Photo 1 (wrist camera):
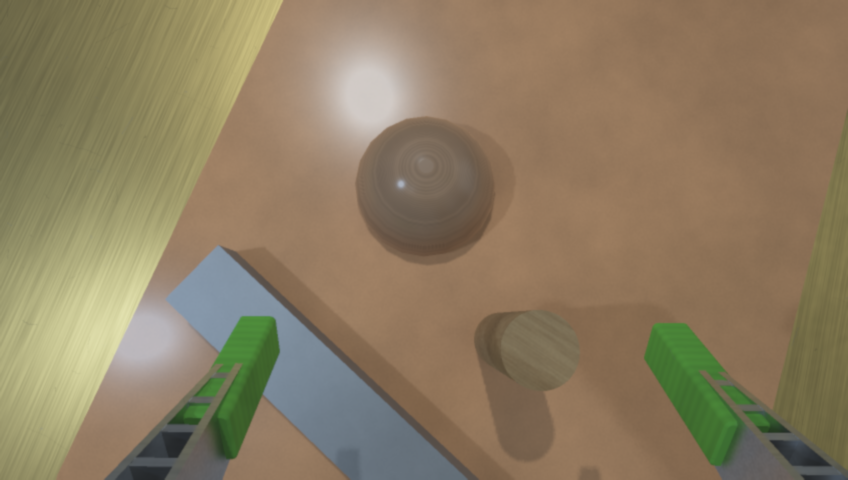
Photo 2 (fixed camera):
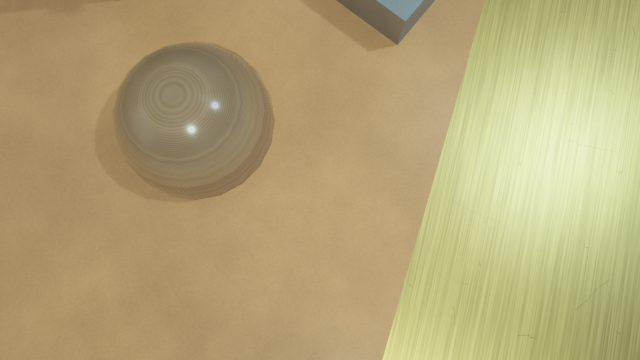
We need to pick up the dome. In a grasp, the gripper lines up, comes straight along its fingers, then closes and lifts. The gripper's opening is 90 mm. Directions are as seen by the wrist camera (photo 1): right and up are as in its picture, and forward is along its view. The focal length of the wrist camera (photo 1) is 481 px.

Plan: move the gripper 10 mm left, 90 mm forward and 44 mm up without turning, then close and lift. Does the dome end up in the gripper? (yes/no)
no
